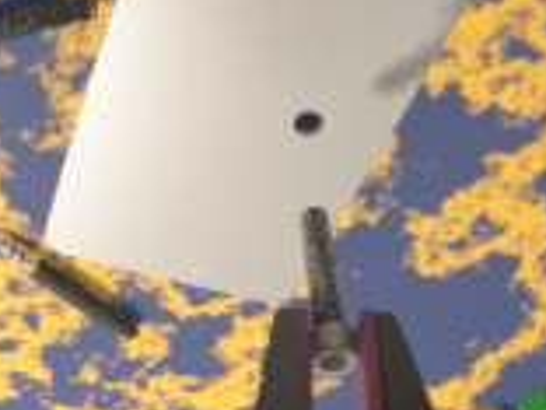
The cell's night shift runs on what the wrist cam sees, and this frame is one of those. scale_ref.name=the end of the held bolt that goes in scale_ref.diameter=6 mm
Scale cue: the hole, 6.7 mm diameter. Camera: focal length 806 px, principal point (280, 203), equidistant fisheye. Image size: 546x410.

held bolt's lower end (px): (313, 216)
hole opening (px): (308, 123)
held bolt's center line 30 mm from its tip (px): (330, 336)
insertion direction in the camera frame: [-0.07, -0.66, 0.75]
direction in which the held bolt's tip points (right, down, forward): [-0.07, -0.69, 0.72]
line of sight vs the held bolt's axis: 45 degrees
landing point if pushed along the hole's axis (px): (302, 140)
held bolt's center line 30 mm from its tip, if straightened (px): (330, 332)
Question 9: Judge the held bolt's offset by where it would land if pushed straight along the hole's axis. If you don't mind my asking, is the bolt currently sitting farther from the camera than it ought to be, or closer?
farther
